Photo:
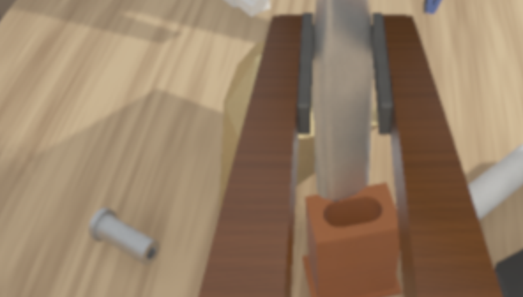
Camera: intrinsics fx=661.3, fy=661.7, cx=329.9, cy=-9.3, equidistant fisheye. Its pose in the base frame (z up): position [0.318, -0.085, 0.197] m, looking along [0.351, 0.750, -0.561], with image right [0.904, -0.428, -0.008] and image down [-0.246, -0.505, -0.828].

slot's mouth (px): x=352, y=211
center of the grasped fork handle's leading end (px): x=343, y=192
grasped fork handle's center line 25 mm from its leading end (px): x=343, y=135
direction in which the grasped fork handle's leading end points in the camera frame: [0.02, 0.80, 0.59]
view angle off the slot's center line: 36.8°
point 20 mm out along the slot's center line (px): x=354, y=168
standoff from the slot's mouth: 10.5 mm
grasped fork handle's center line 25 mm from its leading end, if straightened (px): x=343, y=132
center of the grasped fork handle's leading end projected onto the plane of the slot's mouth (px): x=342, y=214
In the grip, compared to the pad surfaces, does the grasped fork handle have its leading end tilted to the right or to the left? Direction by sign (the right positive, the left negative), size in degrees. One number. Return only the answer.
0.9
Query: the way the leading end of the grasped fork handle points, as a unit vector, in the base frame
[0.02, 0.03, -1.00]
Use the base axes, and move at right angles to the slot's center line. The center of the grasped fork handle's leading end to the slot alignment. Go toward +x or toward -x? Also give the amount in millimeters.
3.0 mm +x
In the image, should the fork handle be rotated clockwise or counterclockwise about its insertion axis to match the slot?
clockwise
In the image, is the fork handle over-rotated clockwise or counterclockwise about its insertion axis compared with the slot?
counterclockwise
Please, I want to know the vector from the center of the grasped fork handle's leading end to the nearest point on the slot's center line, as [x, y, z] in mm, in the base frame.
[3.0, -0.5, 0.0]
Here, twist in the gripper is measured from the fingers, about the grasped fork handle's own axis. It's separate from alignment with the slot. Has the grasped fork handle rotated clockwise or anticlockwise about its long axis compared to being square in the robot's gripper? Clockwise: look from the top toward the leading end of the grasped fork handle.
anticlockwise
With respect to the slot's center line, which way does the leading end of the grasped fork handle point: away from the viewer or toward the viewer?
away
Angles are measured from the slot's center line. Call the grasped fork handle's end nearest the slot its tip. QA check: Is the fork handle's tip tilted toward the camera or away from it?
The tip is tilted 2.3° away from the camera.
